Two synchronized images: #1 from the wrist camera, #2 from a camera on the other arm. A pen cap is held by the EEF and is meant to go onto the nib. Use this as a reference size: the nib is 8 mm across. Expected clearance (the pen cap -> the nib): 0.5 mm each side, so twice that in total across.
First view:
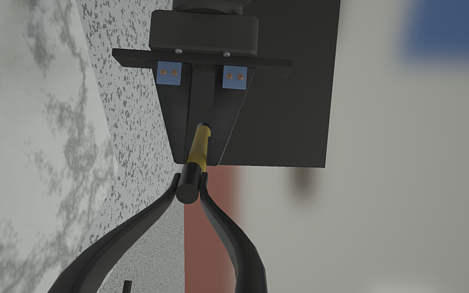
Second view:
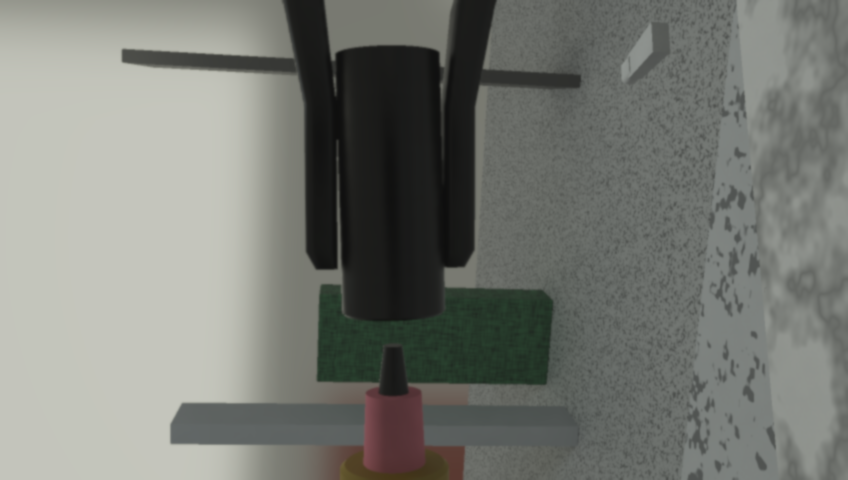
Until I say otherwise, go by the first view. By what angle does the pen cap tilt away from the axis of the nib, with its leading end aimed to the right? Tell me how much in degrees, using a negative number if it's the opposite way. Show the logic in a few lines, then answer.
Leading end at [191, 170]
20 mm back along its center line: [188, 185]
If it were straight, that would be at [188, 186]
The difference has a component of 0.5 px to the right
At about 1.9 px/mm, that's 0.5 / 1.9 = 0.3 mm
Its rear end leans asin(0.3 / 20) = 1° that way, so its leading end points to the left
Answer: -1
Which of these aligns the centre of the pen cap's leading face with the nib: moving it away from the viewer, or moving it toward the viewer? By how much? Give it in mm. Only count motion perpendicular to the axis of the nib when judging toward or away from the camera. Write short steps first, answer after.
The first view: leading end at [191, 170], nib at [192, 183]
The second view: leading end at [394, 313], nib at [393, 345]
Let g be the gap along the axis, d the offset away from the first view's camera, and s the offset to the right in the first view
s ≈ -2.0 mm
In the first view it looks -7.5 mm out along the axis: 0.45 g + 0.89 d + 0.01 s = -7.5
In the second view it looks 3.6 mm out along the axis: 0.98 g + 0.2 d + 0.03 s = 3.6
Solving: g = 6.1 mm, d = -11.5 mm
Answer: 11.5 mm away
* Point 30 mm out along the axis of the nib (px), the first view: [187, 208]
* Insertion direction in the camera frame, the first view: [-0.04, -0.32, 0.95]
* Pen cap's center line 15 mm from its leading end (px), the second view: [390, 180]
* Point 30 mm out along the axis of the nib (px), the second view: [390, 109]
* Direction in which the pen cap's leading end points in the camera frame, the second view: [0.02, 1.00, 0.07]
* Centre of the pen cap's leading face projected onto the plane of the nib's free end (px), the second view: [394, 365]
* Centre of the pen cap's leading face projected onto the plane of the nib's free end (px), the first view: [192, 166]
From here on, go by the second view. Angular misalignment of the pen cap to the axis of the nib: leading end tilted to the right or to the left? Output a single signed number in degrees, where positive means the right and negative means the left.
1
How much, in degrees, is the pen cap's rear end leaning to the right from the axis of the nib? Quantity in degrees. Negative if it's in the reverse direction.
-1
